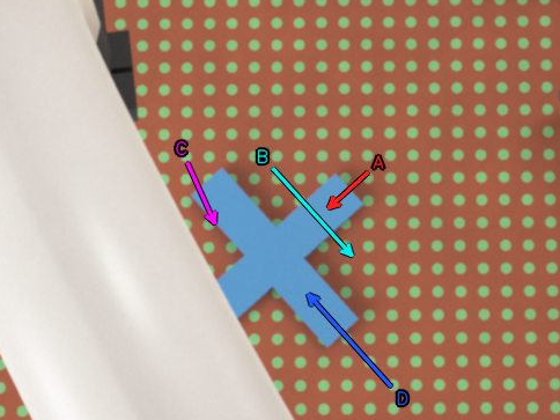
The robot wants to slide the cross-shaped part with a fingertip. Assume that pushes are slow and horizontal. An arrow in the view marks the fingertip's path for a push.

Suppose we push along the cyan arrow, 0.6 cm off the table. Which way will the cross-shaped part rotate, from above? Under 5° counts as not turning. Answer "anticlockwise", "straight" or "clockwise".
clockwise
